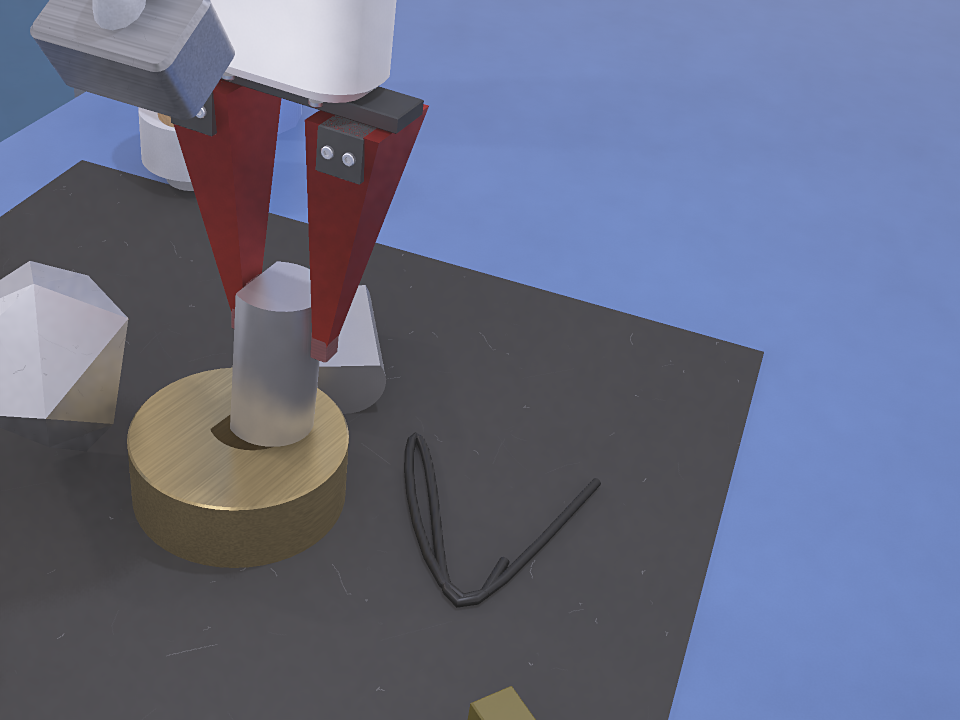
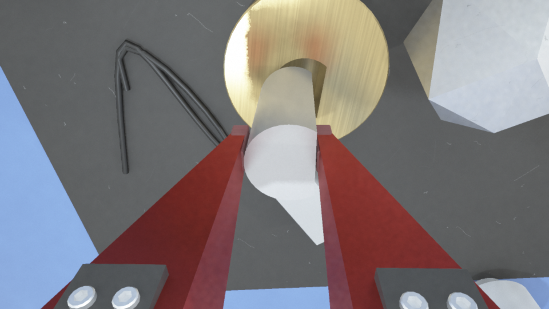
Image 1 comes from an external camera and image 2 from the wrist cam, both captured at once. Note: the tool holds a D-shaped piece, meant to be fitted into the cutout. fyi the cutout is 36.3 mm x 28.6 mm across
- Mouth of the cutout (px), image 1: (253, 421)
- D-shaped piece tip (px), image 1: (270, 418)
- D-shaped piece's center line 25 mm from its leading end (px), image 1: (273, 370)
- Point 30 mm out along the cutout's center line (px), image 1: (253, 364)
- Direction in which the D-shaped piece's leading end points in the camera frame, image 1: [-0.15, 0.81, 0.57]
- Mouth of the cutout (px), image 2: (303, 91)
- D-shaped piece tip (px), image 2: (292, 98)
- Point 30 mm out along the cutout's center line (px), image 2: (305, 112)
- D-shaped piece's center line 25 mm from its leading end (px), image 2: (291, 118)
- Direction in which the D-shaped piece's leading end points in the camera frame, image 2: [0.06, -0.54, 0.84]
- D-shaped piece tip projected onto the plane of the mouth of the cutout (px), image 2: (292, 97)
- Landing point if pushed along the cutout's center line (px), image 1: (270, 421)
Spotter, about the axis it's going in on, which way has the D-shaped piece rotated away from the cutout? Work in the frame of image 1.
Counterclockwise
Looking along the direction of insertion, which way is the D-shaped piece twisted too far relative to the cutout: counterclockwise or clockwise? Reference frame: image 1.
counterclockwise
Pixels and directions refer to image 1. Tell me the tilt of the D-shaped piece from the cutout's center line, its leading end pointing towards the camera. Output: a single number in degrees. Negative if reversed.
1
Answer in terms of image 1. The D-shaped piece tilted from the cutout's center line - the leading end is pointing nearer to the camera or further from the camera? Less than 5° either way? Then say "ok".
ok
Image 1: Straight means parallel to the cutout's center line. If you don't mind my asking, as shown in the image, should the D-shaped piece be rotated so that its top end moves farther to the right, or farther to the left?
Its top end should move 3° farther to the left.
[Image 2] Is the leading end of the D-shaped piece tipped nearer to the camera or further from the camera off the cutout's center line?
Nearer
